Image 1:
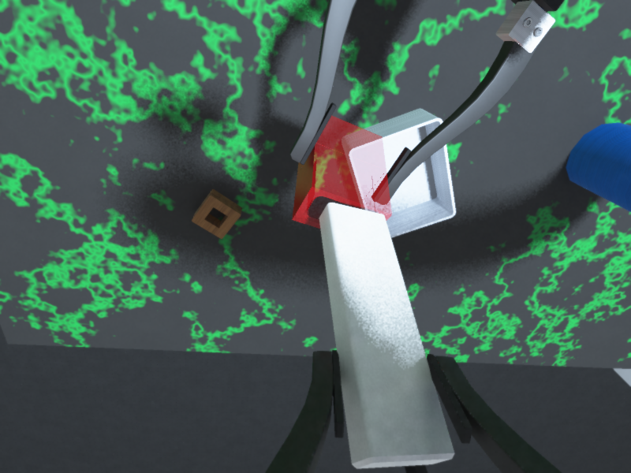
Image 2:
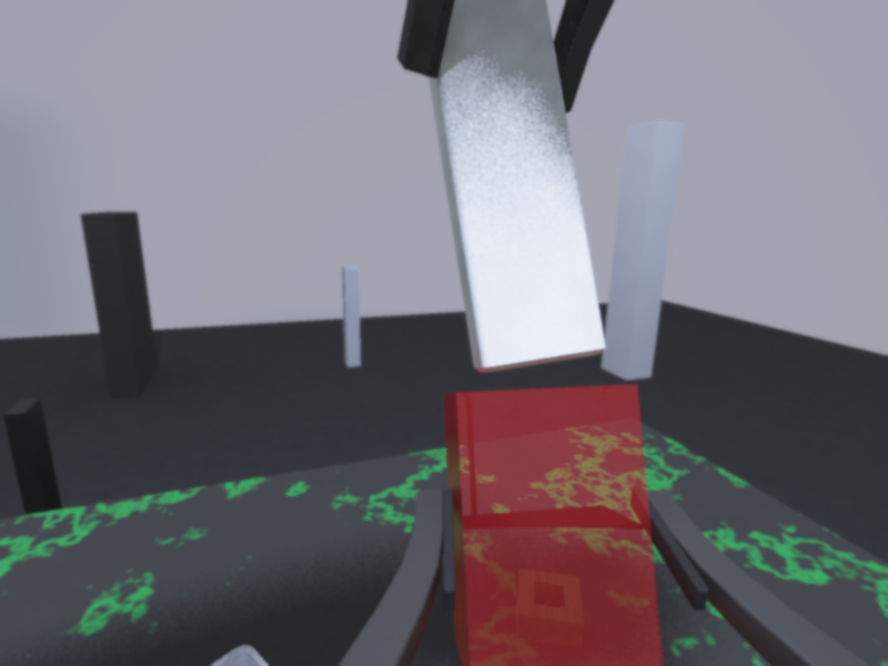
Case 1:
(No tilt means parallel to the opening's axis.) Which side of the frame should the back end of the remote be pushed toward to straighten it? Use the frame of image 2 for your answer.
Right

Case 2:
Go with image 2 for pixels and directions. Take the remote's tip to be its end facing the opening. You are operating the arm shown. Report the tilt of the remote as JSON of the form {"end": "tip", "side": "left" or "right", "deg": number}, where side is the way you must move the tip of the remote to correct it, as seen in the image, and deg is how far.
{"end": "tip", "side": "left", "deg": 5.2}

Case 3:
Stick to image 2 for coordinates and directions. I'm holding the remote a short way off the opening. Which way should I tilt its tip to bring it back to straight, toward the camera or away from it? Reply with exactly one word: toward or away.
toward

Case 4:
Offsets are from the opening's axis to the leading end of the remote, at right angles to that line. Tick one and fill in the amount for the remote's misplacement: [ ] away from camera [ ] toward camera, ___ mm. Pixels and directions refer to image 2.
Toward camera, 10 mm

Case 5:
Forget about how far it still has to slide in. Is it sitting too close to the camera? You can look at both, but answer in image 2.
Yes

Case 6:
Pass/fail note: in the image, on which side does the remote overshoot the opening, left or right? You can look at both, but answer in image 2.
Right

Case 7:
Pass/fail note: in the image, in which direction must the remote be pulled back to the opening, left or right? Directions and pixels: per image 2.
Left
